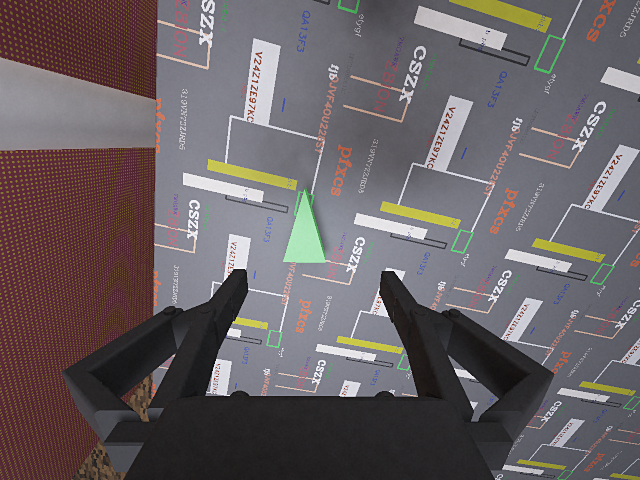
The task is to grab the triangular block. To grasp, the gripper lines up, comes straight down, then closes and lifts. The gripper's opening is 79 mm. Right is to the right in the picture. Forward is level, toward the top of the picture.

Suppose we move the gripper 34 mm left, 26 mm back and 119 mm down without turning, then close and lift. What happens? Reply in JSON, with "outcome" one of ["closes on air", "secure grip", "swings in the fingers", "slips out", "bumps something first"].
{"outcome": "bumps something first"}
